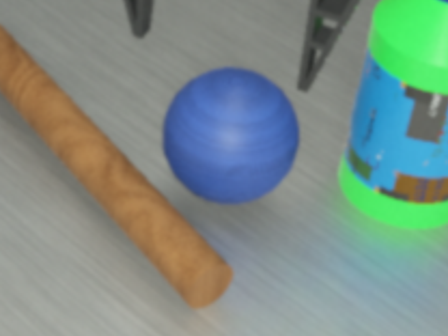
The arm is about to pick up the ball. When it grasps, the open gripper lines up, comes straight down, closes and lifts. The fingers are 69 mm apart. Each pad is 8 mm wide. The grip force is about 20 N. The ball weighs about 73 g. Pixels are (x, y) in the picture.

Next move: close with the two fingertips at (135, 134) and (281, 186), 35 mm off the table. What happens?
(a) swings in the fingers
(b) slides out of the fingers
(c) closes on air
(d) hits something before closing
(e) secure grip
b
